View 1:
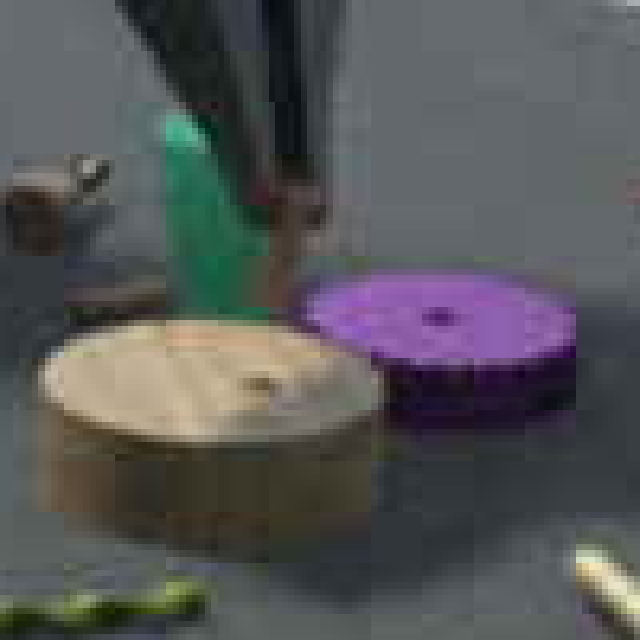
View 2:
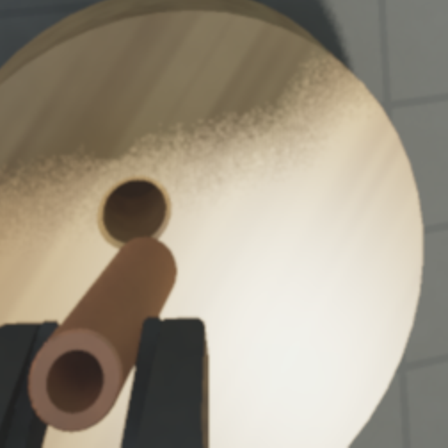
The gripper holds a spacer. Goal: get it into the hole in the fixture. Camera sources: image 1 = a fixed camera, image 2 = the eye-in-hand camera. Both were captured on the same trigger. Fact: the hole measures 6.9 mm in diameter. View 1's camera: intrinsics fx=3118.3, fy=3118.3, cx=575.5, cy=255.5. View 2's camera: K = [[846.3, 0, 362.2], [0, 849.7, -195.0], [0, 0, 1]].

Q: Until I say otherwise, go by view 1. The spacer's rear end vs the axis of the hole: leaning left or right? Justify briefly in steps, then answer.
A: Tip at [264, 305]
20 mm back along its center line: [299, 195]
If it were straight, that would be at [270, 192]
The difference has a component of 29.9 px right
At about 6.0 px/mm, that's 29.9 / 6.0 = 5.0 mm
Its rear end leans asin(5.0 / 20) = 14° that way, so its tip points left
Answer: right

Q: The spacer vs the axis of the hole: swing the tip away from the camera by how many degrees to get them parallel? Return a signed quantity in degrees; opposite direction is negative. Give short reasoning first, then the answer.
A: If it were straight, the spacer would be seen about 71° from end-on
It's seen about 75° from end-on
Its rear end leans 75 - 71 = 4° away from the camera, so its tip points toward the camera
Answer: 4
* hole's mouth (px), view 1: [263, 383]
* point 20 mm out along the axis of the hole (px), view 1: [269, 272]
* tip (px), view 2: [143, 273]
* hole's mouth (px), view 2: [134, 213]
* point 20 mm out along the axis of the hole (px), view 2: [135, 303]
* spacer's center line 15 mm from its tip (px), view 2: [102, 338]
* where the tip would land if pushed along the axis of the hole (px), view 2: [141, 213]
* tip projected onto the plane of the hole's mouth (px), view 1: [260, 384]

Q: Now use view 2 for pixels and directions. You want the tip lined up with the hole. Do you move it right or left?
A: left

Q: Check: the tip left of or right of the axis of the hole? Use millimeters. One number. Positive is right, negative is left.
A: 0.7
